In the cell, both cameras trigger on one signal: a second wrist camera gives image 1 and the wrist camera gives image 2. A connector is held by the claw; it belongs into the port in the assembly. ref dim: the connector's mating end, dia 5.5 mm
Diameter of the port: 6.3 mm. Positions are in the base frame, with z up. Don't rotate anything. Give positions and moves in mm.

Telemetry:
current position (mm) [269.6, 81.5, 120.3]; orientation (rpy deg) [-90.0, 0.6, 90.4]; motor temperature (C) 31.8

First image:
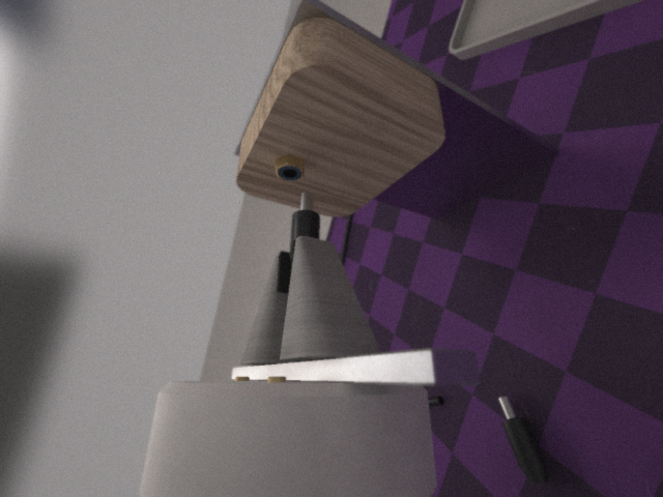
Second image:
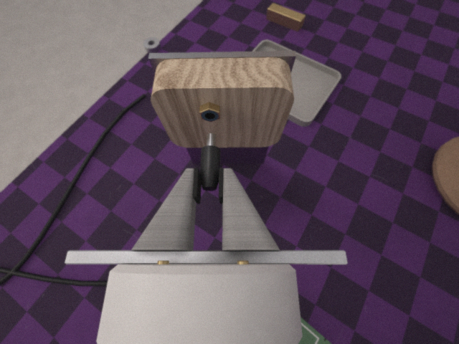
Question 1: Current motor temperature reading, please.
31.8 C
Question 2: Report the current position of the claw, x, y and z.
[269.6, 81.5, 120.3]
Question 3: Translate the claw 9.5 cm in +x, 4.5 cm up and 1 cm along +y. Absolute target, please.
[364.6, 91.5, 165.3]
